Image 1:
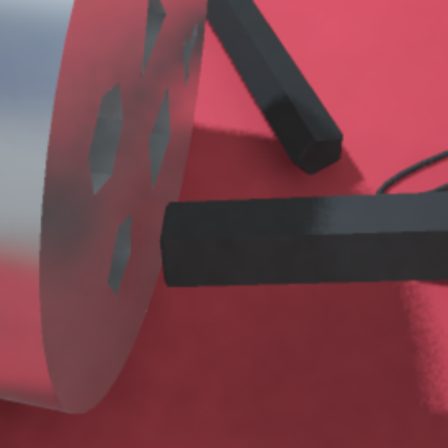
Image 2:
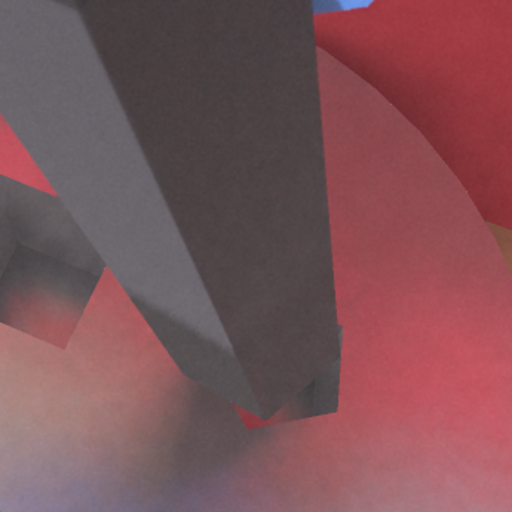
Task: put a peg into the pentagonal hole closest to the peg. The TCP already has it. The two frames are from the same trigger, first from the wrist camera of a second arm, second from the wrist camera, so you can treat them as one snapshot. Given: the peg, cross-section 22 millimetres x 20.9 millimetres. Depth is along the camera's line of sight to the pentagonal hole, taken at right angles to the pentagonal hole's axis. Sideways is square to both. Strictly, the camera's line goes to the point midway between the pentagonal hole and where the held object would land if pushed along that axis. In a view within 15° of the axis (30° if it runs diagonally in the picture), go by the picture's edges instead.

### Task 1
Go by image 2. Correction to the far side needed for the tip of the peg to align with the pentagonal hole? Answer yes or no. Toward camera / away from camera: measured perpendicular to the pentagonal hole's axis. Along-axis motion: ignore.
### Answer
yes
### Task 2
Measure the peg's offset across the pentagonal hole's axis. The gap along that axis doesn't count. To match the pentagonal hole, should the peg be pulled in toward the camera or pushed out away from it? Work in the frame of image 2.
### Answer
Pushed out
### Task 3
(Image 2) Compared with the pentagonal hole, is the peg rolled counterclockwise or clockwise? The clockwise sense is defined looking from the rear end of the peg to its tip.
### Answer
counterclockwise
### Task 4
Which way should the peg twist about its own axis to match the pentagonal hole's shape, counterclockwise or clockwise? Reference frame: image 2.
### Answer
clockwise
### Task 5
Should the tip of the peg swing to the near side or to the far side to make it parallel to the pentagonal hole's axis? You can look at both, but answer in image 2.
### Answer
near side
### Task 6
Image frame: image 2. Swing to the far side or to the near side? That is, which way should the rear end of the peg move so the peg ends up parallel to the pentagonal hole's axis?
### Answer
far side
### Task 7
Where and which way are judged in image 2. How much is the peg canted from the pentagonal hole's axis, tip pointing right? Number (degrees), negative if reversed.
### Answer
9
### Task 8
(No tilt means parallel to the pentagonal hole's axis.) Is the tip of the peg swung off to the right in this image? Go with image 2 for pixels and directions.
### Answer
Yes.
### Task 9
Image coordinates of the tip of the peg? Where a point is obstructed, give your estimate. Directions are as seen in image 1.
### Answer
[166, 245]
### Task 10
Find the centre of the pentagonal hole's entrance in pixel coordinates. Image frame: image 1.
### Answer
[121, 254]
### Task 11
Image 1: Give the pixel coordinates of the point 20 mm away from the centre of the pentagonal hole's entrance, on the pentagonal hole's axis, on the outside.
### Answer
[192, 266]
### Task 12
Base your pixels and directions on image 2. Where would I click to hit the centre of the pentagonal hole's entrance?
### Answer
[277, 362]
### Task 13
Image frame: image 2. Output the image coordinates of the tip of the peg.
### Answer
[258, 343]
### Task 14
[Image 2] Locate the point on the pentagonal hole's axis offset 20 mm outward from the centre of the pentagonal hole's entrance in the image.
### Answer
[294, 320]
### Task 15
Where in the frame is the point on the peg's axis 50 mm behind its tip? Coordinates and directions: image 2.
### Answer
[214, 221]
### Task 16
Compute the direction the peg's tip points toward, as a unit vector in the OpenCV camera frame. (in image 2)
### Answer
[0.27, 0.22, 0.94]
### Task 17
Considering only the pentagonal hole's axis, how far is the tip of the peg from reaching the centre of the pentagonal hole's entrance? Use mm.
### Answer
12.1 mm
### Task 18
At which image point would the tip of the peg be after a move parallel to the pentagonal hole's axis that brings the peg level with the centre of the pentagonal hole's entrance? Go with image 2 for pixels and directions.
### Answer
[251, 367]
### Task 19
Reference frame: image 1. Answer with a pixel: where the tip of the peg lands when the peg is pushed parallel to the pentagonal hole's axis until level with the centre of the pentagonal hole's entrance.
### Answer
[123, 238]
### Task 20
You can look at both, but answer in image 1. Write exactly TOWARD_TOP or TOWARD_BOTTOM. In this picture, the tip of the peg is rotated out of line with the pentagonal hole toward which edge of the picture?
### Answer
TOWARD_BOTTOM
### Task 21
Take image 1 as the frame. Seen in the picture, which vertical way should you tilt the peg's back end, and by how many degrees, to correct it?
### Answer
Down, 11°
